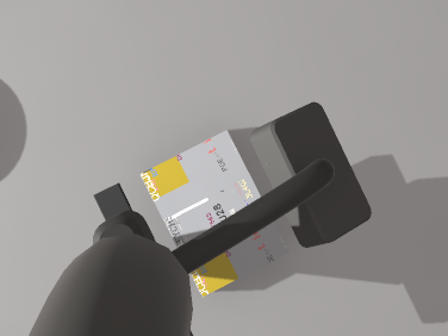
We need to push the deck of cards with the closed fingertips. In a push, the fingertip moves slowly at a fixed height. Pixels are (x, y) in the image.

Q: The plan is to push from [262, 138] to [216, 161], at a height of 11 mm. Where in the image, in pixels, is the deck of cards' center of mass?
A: [214, 212]

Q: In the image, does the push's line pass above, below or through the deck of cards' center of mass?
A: Above it

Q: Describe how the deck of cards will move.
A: It slides, and turns counterclockwise by about 15° (seen from above).
